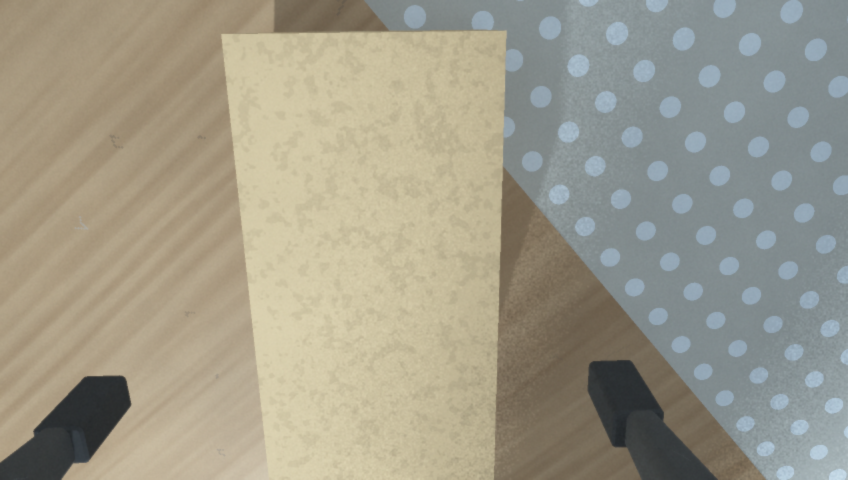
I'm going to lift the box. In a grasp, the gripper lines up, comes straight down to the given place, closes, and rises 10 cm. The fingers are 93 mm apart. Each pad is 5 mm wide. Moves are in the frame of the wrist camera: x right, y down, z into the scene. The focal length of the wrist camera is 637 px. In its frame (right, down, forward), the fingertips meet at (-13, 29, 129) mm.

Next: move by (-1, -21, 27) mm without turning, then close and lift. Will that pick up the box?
Yes.
